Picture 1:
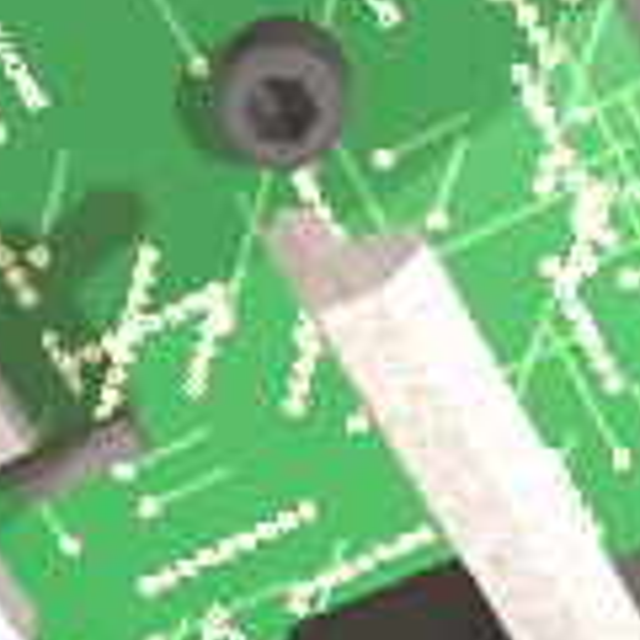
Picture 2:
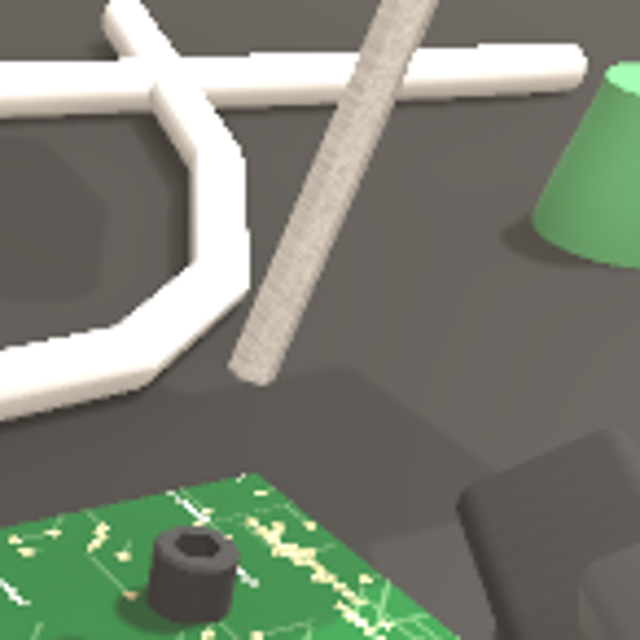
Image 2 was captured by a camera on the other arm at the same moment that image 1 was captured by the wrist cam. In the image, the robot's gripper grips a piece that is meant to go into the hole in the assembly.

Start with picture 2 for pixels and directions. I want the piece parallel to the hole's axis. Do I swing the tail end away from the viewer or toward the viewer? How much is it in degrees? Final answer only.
7 degrees toward
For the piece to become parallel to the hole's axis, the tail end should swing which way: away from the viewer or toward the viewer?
toward
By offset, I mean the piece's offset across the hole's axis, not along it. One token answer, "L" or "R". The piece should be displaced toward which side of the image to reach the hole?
L
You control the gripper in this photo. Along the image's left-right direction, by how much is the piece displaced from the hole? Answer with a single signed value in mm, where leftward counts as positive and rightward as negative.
-2.0 mm
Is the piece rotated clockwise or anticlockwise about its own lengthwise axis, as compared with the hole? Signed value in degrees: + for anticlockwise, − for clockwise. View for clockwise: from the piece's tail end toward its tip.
0
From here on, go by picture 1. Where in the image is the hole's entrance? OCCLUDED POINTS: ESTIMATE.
x=280, y=110
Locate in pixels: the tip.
x=296, y=237
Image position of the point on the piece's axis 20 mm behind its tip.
x=378, y=362
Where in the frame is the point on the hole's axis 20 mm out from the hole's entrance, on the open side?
x=258, y=239
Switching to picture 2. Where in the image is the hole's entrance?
x=197, y=545
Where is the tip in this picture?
x=249, y=376
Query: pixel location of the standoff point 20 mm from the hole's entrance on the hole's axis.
x=232, y=333
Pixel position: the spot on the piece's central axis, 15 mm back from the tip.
x=323, y=203
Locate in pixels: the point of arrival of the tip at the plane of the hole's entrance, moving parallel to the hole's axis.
x=219, y=553
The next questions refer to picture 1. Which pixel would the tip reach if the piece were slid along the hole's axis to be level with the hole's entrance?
x=312, y=129
